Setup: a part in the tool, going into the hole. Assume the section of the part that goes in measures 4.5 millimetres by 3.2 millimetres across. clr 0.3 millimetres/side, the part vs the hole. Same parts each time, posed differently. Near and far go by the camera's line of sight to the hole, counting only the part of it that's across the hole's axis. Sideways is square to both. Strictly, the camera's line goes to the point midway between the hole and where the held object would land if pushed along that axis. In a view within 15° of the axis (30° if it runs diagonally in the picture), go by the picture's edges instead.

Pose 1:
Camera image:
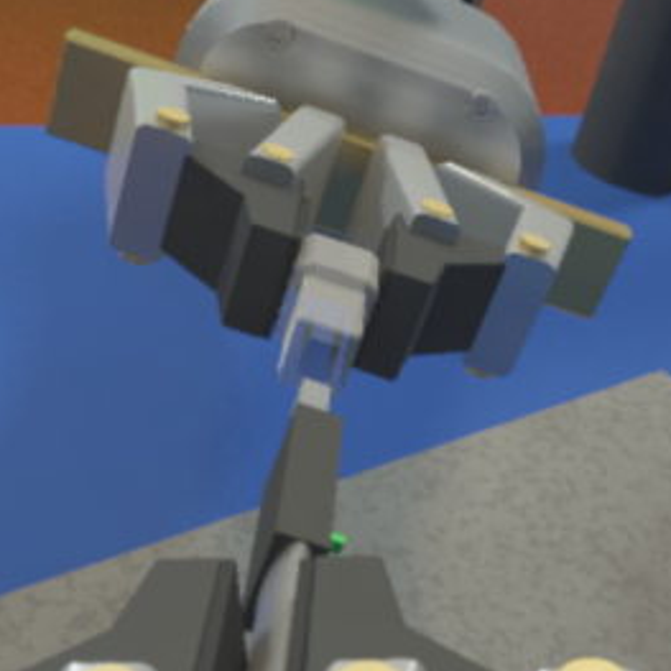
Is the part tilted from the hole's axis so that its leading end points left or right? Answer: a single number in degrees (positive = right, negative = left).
0
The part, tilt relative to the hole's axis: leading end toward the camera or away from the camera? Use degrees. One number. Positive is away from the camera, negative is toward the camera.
0
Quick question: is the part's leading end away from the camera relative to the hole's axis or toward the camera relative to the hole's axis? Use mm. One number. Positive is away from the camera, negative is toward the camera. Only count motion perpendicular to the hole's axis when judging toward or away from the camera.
1.2
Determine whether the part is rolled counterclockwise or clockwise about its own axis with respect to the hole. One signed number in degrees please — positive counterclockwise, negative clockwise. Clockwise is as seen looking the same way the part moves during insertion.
-1
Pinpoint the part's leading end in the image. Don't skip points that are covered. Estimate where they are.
[311, 398]
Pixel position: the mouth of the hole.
[318, 360]

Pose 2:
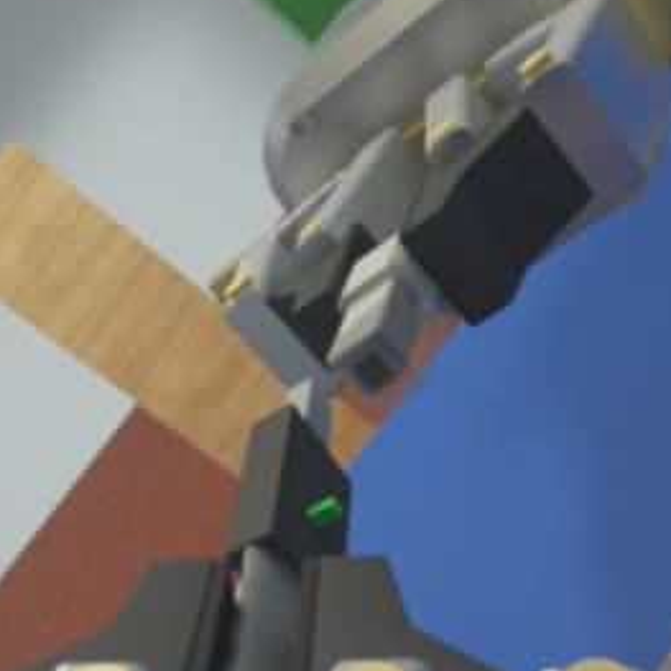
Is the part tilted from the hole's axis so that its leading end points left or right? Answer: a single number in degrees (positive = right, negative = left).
-7
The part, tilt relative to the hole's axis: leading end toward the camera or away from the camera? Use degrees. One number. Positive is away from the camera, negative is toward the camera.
7
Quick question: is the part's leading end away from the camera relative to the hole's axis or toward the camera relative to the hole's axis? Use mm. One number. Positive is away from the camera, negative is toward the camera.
3.9
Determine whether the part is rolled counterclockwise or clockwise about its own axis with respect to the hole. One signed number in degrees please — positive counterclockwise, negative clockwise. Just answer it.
-8
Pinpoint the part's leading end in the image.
[311, 398]
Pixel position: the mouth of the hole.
[375, 374]

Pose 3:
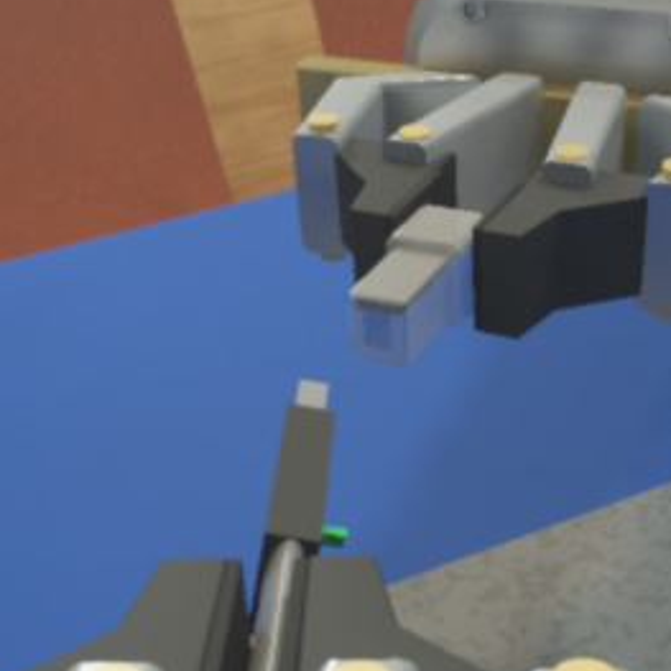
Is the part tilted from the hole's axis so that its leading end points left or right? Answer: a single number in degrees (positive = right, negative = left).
-16
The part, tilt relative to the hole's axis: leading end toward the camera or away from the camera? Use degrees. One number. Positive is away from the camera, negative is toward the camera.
21
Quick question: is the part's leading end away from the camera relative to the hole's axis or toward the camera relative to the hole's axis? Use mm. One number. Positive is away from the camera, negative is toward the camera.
0.2
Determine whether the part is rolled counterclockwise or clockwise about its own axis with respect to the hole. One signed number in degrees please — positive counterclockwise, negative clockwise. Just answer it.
-13
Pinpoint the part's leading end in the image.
[311, 398]
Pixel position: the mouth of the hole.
[377, 331]

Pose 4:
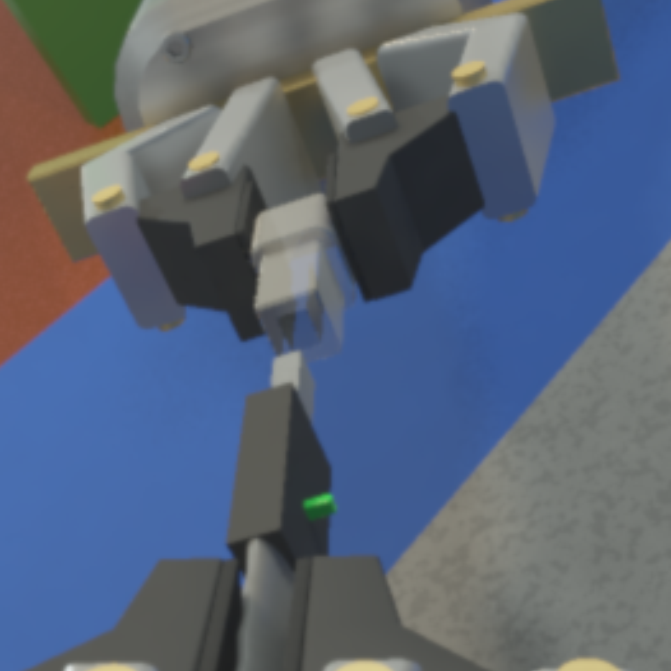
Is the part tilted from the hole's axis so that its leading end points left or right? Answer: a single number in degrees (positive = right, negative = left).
0
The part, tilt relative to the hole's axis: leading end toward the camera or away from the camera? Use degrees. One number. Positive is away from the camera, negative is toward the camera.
0
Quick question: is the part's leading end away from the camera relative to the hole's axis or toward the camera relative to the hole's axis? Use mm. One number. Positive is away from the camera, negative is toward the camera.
-0.2
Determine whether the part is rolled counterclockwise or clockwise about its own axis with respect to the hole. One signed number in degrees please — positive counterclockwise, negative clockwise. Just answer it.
0
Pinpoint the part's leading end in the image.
[294, 369]
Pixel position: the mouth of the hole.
[299, 331]

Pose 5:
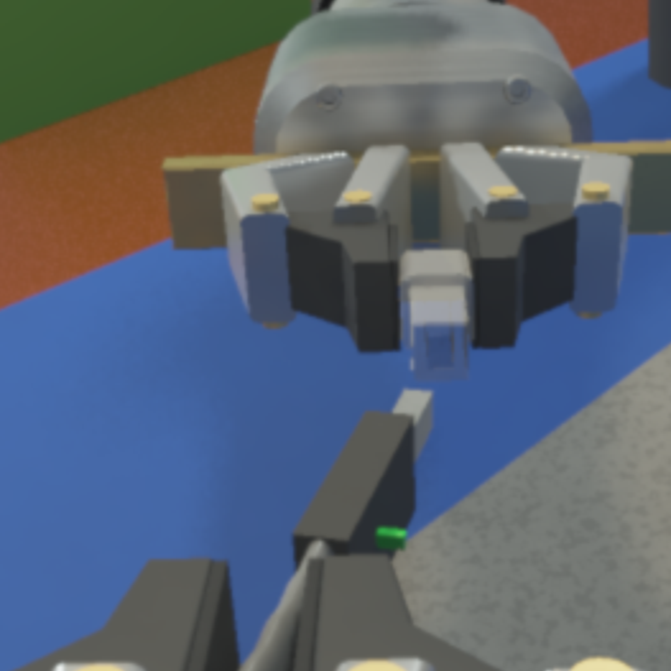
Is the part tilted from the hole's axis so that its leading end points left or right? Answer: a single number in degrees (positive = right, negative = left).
15
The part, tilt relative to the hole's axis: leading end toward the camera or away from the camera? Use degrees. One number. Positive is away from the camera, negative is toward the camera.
2
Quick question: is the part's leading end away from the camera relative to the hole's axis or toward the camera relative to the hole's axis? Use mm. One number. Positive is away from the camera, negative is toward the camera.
-10.0
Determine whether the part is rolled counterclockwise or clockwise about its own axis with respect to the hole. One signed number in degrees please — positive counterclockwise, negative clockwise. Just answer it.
0
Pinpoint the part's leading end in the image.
[419, 407]
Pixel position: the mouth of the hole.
[440, 352]

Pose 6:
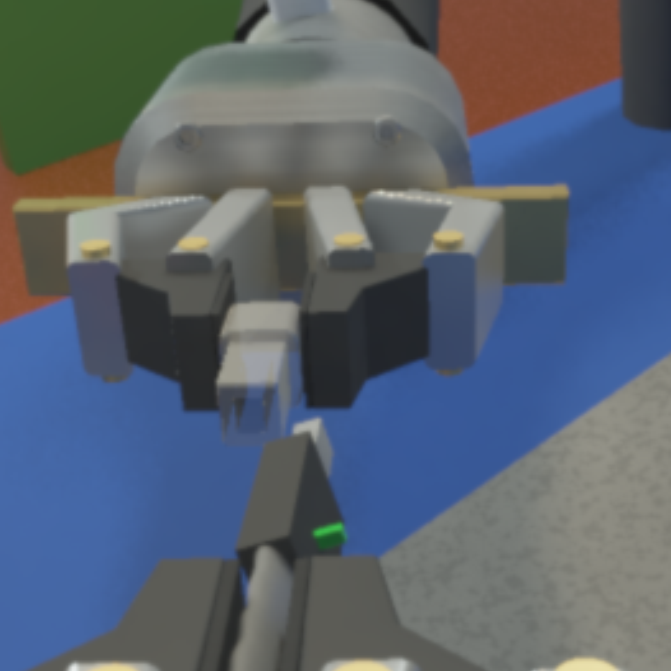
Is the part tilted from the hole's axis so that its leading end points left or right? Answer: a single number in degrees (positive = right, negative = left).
1
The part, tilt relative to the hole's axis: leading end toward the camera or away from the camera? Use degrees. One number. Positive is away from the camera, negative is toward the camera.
5
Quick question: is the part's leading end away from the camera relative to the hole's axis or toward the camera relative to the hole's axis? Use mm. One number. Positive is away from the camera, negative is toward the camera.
-7.3
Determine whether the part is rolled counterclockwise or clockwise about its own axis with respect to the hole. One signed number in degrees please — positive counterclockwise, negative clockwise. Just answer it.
16
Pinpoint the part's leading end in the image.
[314, 437]
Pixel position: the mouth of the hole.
[249, 416]
